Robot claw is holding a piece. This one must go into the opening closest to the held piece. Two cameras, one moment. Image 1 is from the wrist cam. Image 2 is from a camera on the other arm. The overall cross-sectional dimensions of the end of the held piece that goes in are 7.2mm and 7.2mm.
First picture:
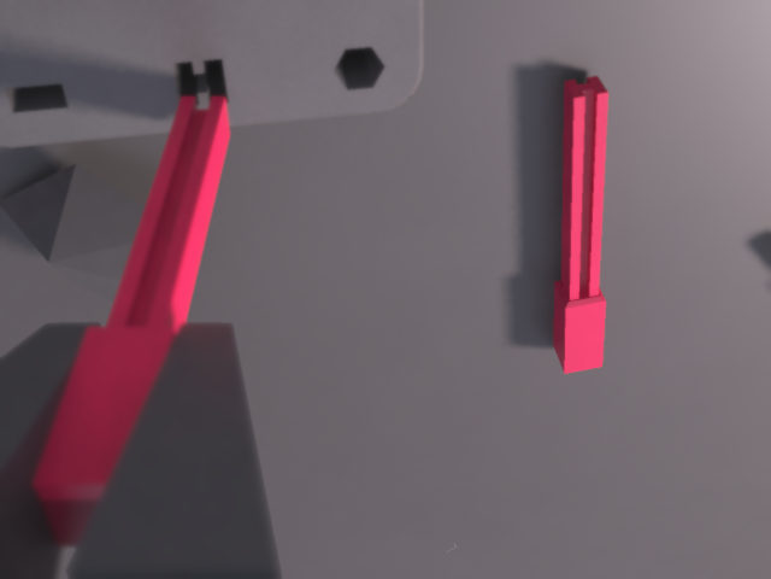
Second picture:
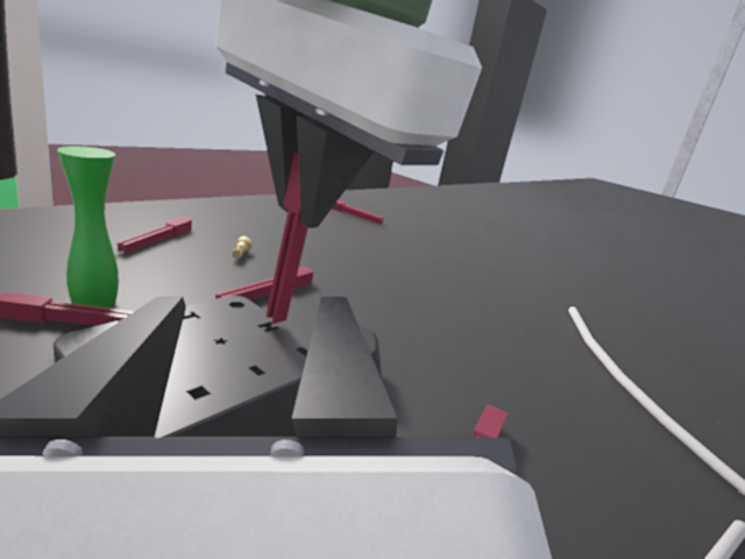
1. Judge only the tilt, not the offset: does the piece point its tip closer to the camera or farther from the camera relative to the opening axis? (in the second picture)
farther
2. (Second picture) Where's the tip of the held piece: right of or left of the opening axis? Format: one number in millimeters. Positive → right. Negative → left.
3.1
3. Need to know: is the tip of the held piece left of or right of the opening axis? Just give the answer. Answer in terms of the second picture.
right
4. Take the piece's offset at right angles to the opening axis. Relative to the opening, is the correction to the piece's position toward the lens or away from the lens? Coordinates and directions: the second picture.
Toward the lens
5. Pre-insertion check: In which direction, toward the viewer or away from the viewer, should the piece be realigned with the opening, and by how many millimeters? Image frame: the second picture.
Toward the viewer, 2.9 mm
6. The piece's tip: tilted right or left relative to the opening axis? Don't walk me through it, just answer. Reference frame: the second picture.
left
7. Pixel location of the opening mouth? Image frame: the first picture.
x=200, y=83
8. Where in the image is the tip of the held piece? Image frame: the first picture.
x=206, y=116
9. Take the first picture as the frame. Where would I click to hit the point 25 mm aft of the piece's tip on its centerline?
x=181, y=203
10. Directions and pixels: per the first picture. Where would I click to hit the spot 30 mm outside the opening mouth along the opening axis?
x=201, y=185
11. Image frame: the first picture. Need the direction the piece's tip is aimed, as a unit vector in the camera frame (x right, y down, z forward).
[0.00, -0.65, 0.76]
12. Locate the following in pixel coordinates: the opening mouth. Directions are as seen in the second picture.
x=268, y=326
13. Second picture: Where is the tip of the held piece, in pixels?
x=276, y=318
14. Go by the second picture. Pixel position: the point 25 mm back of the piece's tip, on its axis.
x=286, y=274
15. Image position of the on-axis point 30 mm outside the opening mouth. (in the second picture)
x=274, y=269
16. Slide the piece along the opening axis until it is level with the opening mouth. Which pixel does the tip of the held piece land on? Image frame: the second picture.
x=275, y=324
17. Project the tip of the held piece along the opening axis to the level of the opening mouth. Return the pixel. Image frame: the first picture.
x=205, y=105
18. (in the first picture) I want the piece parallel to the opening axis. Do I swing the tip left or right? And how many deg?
9° left
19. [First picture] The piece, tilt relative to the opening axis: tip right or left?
right
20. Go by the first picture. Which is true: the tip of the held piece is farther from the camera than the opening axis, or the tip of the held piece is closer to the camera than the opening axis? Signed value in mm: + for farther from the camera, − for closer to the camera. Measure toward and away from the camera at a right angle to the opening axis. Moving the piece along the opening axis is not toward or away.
4.1
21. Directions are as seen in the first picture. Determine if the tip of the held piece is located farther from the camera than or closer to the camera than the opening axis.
farther
